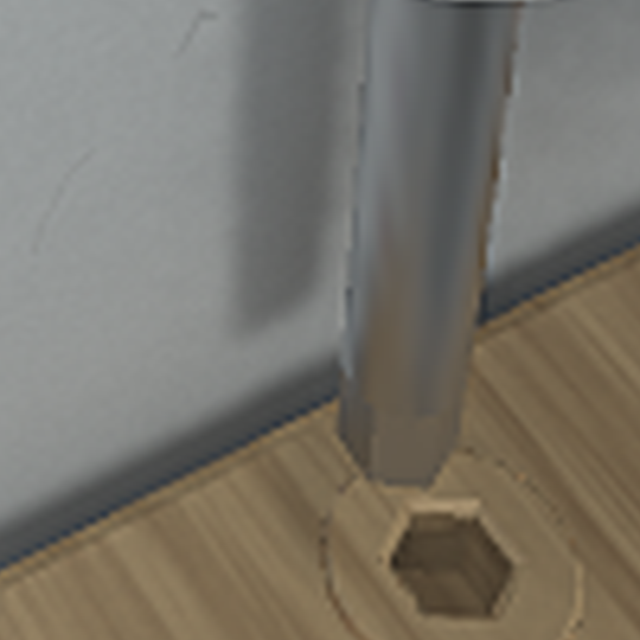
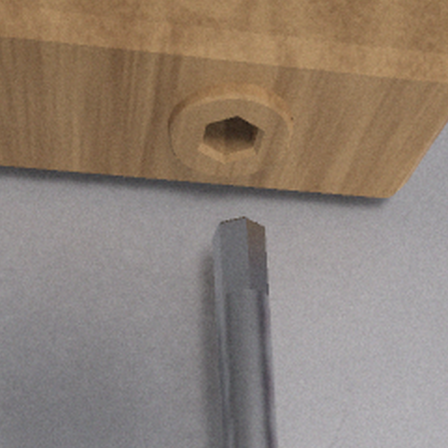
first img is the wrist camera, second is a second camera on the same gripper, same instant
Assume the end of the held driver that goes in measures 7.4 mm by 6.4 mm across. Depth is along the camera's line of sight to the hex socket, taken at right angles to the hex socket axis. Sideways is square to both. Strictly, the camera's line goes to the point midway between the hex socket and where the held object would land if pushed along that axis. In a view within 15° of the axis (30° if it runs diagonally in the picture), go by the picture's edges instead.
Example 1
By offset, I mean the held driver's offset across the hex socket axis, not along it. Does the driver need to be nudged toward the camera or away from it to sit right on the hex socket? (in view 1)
Toward it
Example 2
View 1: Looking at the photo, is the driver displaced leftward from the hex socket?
Yes
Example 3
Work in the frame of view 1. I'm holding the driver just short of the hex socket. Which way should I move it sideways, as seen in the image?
Right.
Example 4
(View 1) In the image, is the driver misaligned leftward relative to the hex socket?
Yes
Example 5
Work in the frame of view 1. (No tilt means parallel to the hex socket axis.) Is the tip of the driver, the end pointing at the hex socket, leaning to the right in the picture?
Yes
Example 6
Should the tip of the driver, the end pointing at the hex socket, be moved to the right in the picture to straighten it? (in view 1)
No
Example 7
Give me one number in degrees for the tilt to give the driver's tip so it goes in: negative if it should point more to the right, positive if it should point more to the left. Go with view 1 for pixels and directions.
+2°
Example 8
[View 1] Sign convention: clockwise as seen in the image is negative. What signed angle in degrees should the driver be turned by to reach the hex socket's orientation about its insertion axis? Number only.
5
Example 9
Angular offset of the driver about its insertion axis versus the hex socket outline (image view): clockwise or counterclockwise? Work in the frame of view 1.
clockwise
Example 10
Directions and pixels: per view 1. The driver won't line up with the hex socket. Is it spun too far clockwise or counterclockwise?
It's spun 5° too far clockwise.
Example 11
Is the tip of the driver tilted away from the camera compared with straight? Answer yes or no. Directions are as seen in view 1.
yes
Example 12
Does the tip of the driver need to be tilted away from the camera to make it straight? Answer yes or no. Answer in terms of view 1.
no
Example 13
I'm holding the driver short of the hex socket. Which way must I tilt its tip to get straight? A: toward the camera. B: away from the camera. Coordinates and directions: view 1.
A
